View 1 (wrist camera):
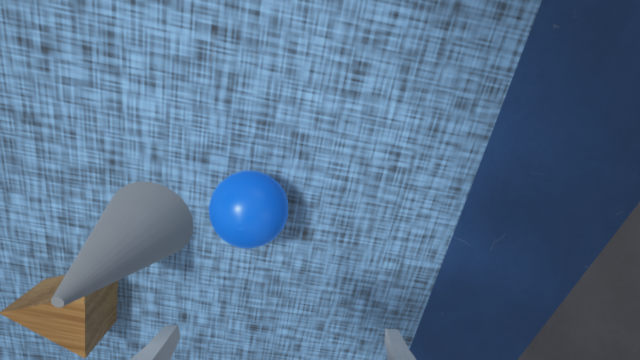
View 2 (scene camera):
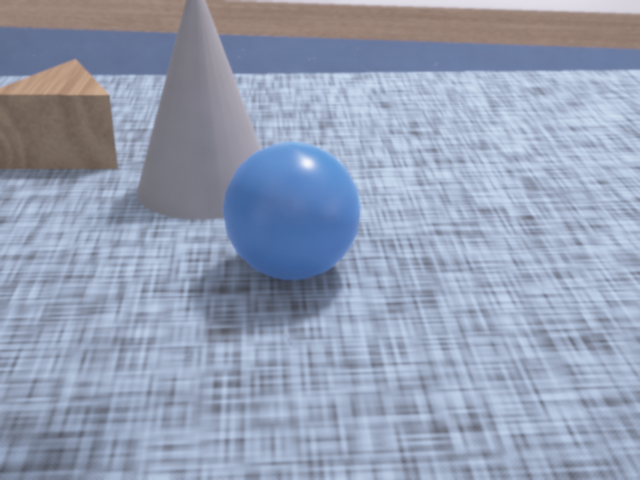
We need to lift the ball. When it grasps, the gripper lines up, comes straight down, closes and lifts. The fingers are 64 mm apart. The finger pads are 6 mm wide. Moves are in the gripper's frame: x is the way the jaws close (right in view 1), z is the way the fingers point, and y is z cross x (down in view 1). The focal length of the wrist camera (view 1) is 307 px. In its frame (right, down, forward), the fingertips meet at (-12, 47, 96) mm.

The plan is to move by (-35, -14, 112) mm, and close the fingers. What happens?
It slips out as the fingers close.

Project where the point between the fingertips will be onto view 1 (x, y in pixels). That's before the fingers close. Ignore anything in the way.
(247, 174)

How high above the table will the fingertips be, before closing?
26 mm

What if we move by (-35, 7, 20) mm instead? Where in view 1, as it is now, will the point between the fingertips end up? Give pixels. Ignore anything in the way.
(197, 303)

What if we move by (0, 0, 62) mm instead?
(296, 233)

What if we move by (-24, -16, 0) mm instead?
(198, 288)
